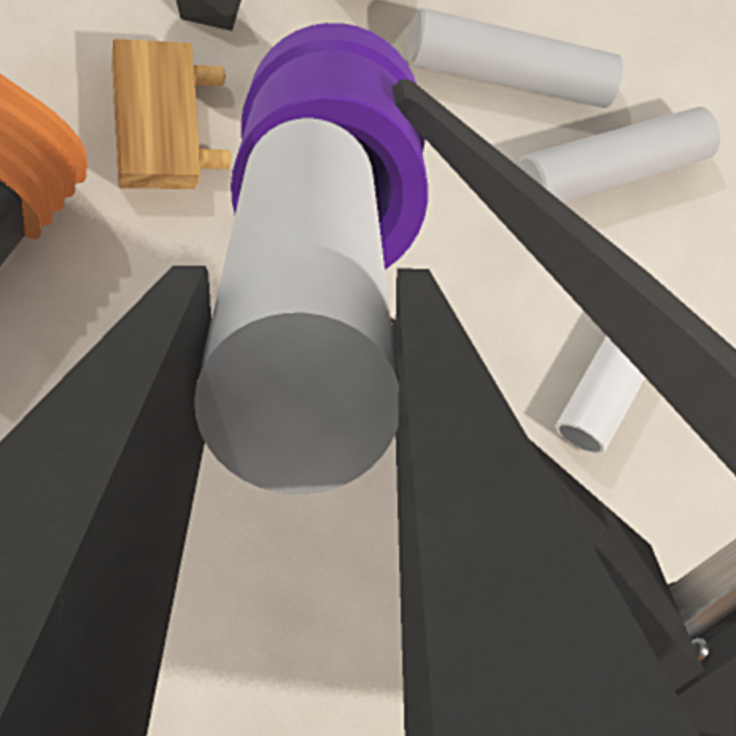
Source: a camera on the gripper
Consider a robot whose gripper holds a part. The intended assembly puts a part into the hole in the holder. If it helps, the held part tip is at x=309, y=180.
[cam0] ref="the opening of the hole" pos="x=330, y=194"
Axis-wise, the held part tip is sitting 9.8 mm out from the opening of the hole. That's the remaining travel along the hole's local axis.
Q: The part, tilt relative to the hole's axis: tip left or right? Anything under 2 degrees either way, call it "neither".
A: neither

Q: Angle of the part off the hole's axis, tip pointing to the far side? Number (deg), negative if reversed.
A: 1

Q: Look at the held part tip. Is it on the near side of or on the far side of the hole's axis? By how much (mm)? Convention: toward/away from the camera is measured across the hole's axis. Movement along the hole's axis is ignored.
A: 5.3 mm to the near side
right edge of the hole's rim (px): x=391, y=201
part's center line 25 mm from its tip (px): x=306, y=235
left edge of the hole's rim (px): x=268, y=188
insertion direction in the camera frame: [-0.06, -0.46, 0.88]
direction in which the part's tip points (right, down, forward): [-0.08, -0.44, 0.89]
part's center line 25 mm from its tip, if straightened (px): x=302, y=239
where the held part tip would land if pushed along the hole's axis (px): x=311, y=160
